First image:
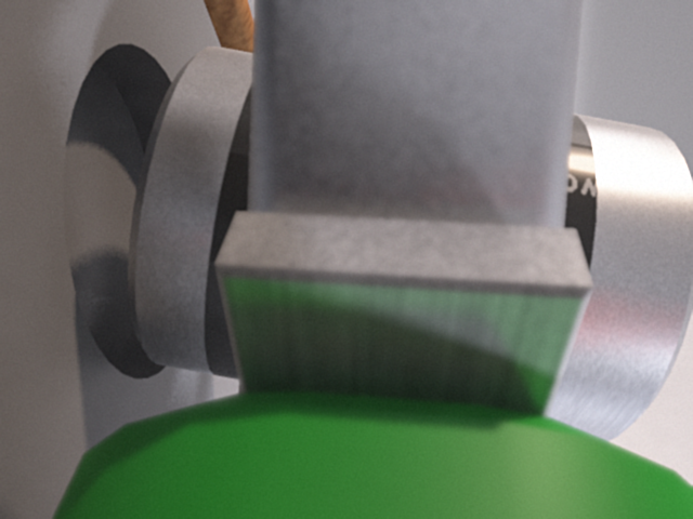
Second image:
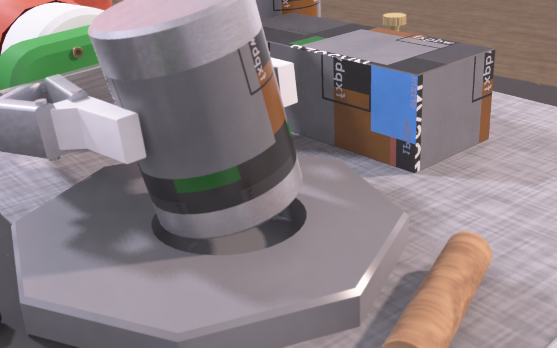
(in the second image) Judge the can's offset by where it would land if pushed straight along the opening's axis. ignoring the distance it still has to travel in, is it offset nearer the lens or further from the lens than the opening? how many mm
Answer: further from the lens, 1 mm

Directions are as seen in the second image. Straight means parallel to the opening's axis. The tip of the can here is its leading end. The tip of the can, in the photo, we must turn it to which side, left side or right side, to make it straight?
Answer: left

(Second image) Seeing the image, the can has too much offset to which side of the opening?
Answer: The right

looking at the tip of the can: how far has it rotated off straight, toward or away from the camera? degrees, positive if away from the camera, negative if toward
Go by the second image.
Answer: +3°
